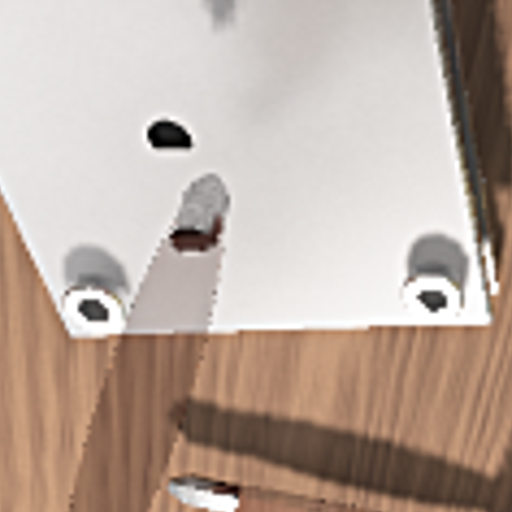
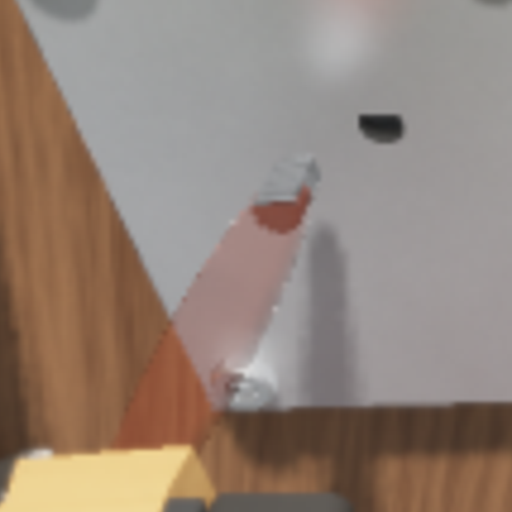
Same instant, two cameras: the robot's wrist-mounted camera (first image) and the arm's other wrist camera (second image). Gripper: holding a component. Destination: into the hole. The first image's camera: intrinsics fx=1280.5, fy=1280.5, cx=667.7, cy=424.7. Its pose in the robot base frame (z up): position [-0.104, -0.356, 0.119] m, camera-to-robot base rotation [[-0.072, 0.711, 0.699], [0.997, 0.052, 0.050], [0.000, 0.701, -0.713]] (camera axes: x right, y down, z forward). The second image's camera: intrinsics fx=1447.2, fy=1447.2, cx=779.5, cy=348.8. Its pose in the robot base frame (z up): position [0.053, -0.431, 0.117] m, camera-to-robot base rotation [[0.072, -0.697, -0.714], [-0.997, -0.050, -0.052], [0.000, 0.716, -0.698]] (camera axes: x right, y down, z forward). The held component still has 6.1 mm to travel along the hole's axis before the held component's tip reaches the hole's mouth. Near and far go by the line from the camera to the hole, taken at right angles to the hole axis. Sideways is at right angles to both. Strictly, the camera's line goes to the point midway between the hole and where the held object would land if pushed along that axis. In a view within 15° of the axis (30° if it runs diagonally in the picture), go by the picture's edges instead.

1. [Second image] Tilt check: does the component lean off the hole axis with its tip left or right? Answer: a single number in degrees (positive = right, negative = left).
+4
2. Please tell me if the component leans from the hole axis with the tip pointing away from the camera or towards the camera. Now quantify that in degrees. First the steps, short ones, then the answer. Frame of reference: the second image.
If it were straight, the component would be seen about 42° from end-on
It's seen about 36° from end-on
Its back end leans 42 - 36 = 6° towards the camera, so its tip points away from the camera
=> 6° away
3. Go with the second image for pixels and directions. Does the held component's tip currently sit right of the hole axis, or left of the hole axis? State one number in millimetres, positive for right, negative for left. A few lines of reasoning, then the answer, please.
Tip at (304, 159), hole at (381, 125)
Gap along the axis ≈ 6.1 mm
Pushed straight in, it lands at (319, 118)
Its miss has a component of 61.5 px left
Scale that way ≈ 11.36 px/mm
Offset = 61.5 / 11.36 = 5.4 mm
=> -5.4
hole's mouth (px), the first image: (169, 138)
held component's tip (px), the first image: (213, 180)
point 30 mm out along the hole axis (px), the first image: (68, 336)
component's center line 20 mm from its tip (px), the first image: (164, 334)
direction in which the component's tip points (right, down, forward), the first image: [-0.01, -0.78, 0.62]
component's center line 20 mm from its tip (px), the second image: (236, 291)
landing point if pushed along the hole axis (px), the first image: (228, 145)
